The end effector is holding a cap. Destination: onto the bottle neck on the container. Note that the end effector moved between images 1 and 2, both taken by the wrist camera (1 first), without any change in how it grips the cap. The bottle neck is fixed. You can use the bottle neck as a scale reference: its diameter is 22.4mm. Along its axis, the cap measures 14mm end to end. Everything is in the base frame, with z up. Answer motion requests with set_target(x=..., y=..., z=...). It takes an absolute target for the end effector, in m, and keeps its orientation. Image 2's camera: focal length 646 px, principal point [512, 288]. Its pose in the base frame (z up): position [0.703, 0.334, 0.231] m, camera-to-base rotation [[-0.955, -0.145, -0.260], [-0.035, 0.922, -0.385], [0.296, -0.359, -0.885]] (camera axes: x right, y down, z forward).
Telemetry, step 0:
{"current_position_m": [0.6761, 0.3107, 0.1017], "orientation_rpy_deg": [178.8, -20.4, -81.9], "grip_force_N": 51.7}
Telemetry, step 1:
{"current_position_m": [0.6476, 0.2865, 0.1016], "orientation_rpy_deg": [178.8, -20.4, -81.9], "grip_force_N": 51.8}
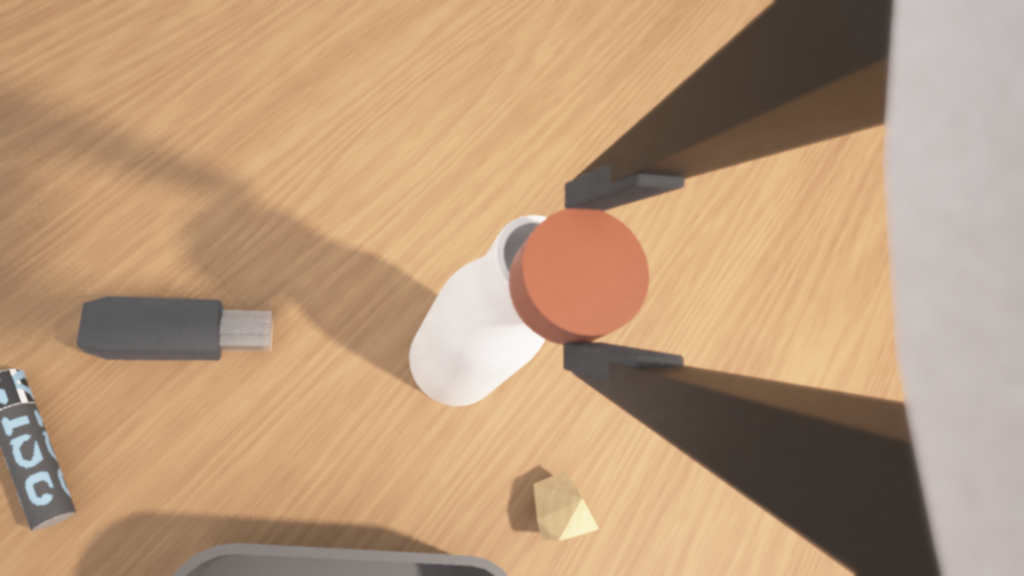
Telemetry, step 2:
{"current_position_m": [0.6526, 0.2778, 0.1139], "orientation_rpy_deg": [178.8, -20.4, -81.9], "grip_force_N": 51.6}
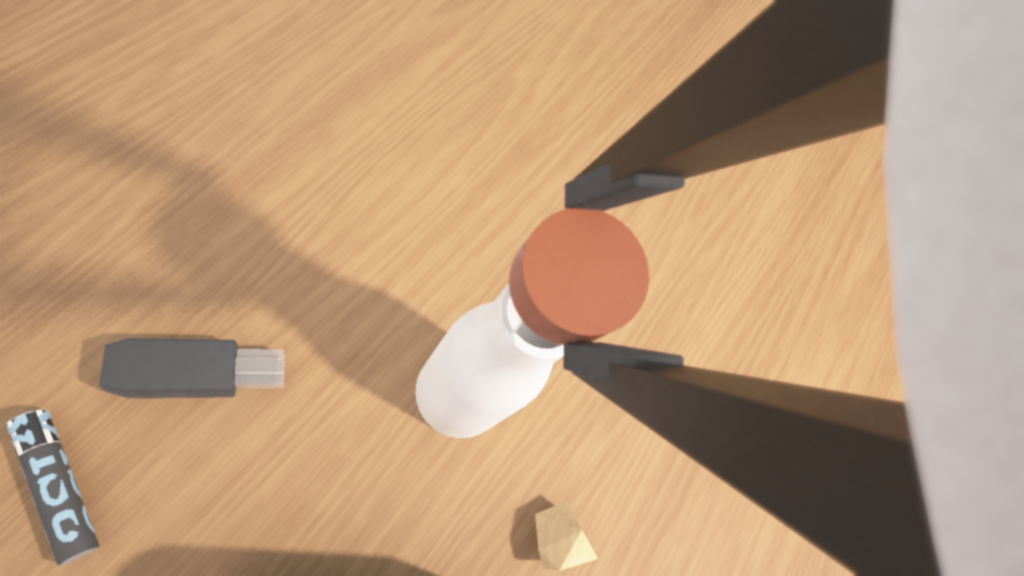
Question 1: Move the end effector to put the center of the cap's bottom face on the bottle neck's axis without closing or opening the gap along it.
set_target(x=0.6528, y=0.2790, z=0.1139)

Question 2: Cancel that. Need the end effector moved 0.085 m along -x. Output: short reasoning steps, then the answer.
Now at [0.6526, 0.2778, 0.1139]
Move by [-0.0850, 0.0000, 0.0000]
x: 0.6526 - 0.0850 = 0.5676
y: 0.2778 + 0.0000 = 0.2778
z: 0.1139 + 0.0000 = 0.1139
So: set_target(x=0.5676, y=0.2778, z=0.1139)
